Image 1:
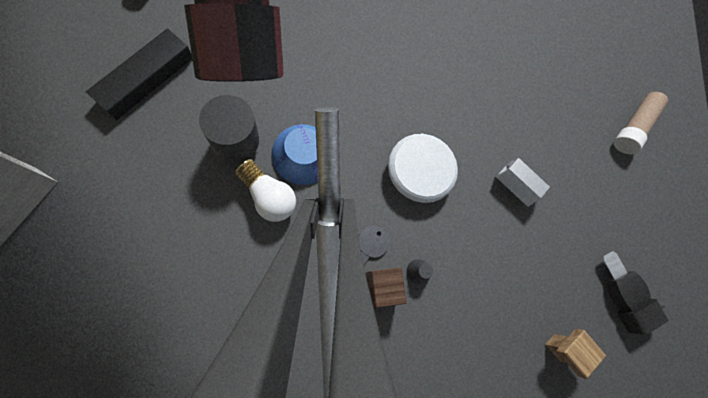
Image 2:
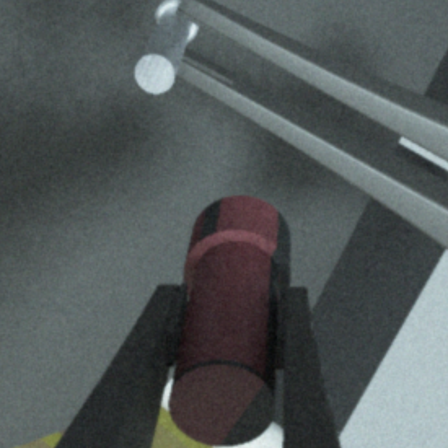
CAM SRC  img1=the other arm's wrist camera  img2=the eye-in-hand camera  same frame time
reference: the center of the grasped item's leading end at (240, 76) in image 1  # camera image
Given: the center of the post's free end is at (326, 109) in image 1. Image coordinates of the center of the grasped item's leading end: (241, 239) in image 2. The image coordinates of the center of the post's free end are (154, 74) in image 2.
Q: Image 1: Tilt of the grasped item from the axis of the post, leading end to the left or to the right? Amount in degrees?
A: 0 degrees

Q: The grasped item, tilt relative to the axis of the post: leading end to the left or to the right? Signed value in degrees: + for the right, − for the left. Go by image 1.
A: 0
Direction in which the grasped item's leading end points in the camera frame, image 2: [0.01, -0.52, 0.85]
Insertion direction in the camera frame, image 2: [0.00, -0.54, 0.84]
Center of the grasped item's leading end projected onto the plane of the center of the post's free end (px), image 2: (243, 208)

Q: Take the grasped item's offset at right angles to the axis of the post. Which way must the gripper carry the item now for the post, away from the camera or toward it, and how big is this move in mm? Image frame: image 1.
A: Away from the camera, 22.7 mm.

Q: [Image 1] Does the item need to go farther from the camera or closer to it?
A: Farther from the camera, by 22.7 mm.
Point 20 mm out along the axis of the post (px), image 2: (137, 115)
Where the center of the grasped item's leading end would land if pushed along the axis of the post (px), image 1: (247, 133)
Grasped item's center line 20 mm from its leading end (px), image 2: (234, 300)
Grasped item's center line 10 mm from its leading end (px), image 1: (235, 24)
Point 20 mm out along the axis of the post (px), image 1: (324, 32)

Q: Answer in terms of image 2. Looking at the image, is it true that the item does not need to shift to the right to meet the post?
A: Yes

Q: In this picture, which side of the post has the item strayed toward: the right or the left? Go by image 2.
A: It has strayed toward the right.
